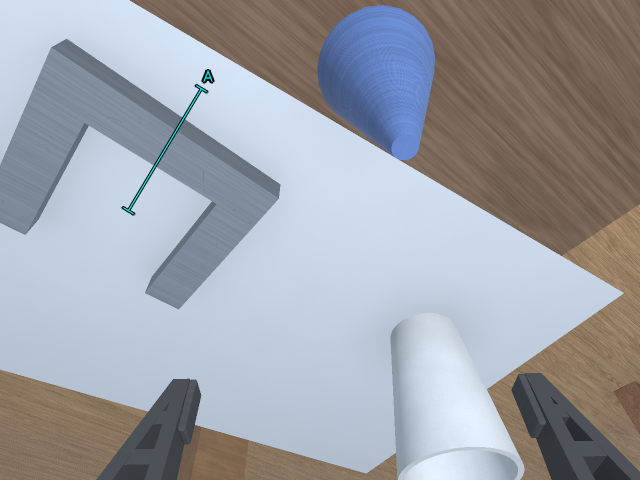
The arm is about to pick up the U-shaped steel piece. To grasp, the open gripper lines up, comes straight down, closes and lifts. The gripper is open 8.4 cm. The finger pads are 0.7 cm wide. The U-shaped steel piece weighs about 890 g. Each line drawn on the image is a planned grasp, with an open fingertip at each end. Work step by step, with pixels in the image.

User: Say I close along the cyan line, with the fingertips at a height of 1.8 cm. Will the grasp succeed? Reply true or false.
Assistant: Open fingertips: [128, 210] and [201, 88]
Way in: clear.
Between the pads: nothing. They close 0.2 cm short of it.
Answer: false
